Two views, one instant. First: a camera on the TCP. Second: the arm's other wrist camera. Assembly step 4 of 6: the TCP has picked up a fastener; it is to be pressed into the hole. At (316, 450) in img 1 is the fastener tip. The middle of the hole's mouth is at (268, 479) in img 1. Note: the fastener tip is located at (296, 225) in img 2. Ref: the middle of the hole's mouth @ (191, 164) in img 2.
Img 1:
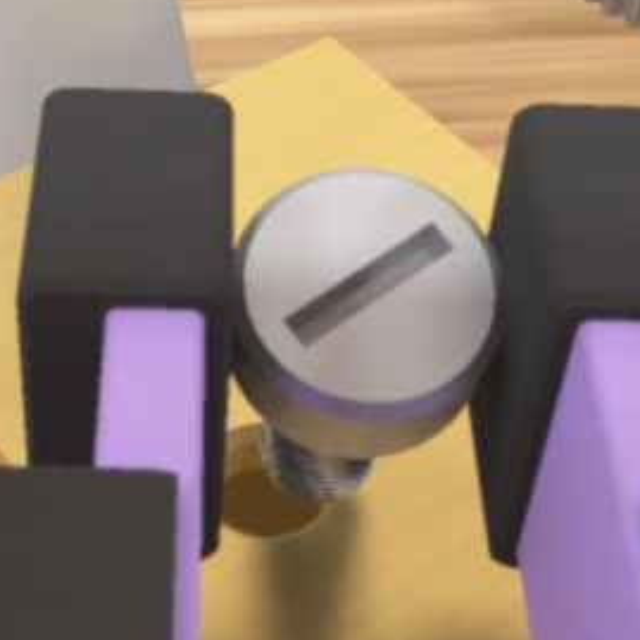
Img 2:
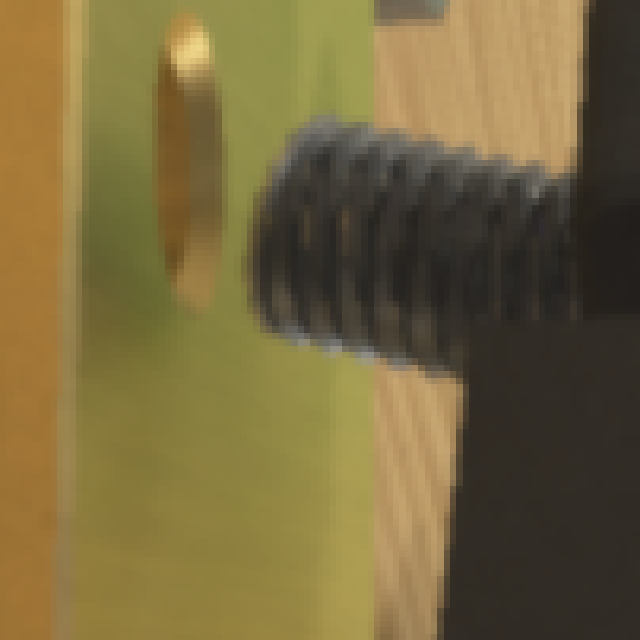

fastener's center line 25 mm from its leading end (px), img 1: (363, 303)
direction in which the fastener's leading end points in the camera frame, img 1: [-0.08, 0.48, 0.87]
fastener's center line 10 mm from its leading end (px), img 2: (567, 289)
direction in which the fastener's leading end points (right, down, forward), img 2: [-0.95, -0.21, 0.24]
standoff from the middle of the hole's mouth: 3.0 mm
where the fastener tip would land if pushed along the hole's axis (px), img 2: (208, 228)
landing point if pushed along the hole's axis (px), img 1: (313, 477)

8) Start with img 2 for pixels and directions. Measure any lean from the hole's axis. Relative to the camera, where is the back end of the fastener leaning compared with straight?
Toward the camera

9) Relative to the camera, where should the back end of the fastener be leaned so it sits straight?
Away from the camera

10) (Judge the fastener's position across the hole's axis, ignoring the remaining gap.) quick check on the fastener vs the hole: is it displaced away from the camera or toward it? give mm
away from the camera, 2.3 mm

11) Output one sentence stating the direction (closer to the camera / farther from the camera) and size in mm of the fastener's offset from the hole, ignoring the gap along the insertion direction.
The fastener is 2.3 mm farther from the camera.

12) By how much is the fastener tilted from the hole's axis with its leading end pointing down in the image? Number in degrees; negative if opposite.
-14

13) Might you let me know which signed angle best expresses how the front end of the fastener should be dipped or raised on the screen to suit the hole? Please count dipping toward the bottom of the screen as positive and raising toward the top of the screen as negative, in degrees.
+14°

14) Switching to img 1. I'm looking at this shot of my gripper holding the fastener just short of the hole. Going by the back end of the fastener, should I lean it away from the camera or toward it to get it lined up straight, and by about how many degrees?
Away from the camera, 19°

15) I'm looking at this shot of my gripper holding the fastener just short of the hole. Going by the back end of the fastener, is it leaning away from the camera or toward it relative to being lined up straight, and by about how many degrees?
Toward the camera, 19°

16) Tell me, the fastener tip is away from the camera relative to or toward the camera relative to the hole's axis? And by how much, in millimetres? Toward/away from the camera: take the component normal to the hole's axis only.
away, 0.6 mm
